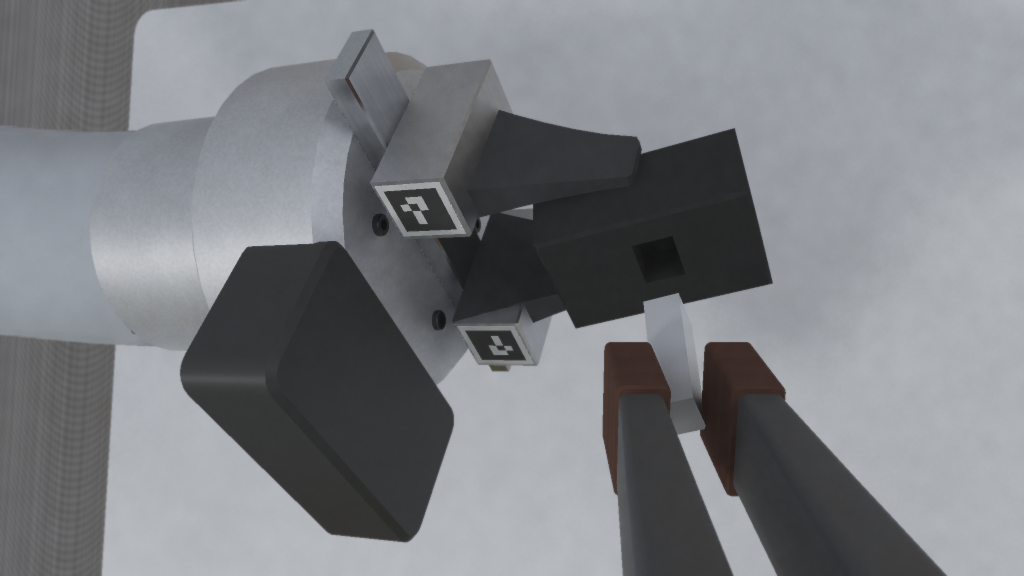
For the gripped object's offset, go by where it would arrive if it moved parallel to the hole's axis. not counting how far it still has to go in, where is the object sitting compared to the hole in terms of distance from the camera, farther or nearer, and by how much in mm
farther, 5 mm
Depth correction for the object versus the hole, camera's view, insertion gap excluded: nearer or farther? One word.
nearer
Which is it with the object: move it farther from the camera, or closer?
Move it closer to the camera, 5 mm.
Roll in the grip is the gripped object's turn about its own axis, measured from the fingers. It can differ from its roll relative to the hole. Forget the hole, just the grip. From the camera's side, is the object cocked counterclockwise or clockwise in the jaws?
counterclockwise
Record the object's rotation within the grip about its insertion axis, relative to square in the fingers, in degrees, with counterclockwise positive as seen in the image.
+21.9°
